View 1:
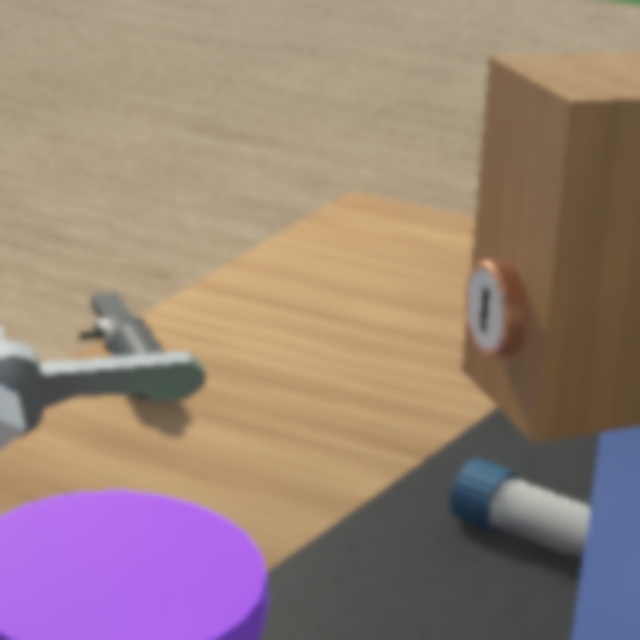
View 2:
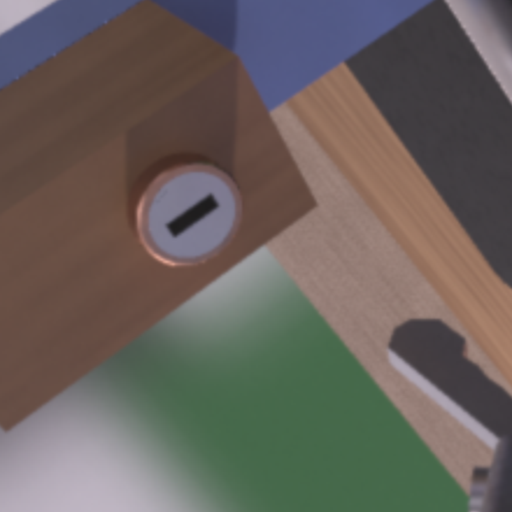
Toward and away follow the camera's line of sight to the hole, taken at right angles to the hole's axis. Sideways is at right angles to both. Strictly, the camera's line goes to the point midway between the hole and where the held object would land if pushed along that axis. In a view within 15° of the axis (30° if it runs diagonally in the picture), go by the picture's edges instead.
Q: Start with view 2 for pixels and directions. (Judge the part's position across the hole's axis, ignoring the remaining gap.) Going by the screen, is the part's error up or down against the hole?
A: The error is up on the screen.
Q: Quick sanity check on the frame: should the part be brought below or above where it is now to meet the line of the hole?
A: Below
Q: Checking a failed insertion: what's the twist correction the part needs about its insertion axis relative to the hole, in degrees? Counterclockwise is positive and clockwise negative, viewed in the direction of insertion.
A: 13.6°
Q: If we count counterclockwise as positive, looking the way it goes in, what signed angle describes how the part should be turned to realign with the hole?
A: 13.6°
